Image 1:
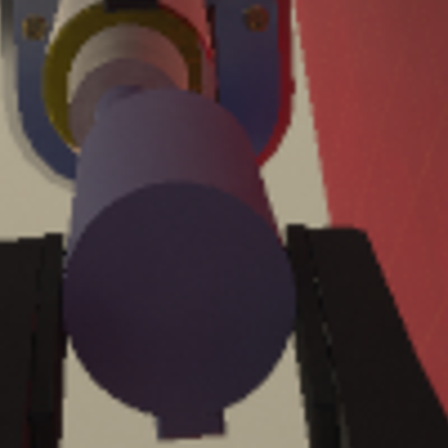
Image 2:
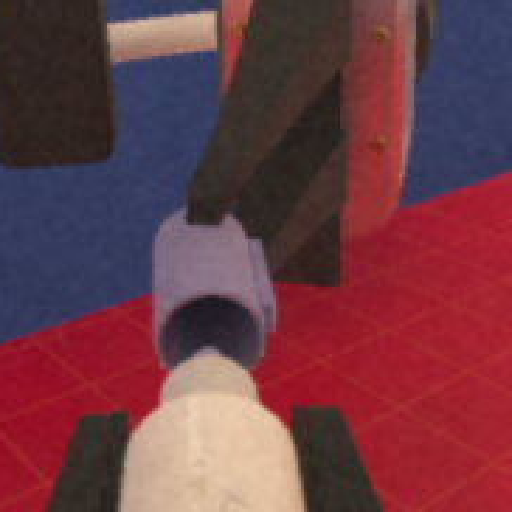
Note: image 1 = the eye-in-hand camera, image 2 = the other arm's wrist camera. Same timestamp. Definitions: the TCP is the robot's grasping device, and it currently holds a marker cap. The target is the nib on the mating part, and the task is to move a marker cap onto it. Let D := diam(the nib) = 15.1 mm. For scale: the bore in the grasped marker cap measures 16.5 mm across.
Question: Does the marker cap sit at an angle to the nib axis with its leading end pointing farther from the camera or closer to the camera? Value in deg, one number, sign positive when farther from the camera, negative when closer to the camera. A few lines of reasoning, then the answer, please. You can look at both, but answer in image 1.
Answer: If it were straight, the marker cap would be seen about 18° from end-on
It's seen about 15° from end-on
Its rear end leans 18 - 15 = 3° closer to the camera, so its leading end points farther from the camera
Final answer: 3
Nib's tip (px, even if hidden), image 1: (126, 140)
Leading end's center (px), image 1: (167, 179)
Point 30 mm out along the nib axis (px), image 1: (121, 238)
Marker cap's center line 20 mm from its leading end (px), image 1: (173, 242)
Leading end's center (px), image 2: (210, 341)
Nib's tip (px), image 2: (208, 360)
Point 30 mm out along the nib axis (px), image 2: (205, 266)
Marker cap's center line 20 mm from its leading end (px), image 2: (204, 283)
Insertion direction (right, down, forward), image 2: [0.03, 0.27, -0.96]
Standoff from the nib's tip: 12.3 mm
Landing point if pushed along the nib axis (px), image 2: (211, 385)
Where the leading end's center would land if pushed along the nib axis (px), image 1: (166, 143)
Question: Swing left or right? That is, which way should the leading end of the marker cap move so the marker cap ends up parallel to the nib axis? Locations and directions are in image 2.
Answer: Left
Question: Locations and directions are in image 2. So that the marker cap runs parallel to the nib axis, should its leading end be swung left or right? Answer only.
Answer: Left
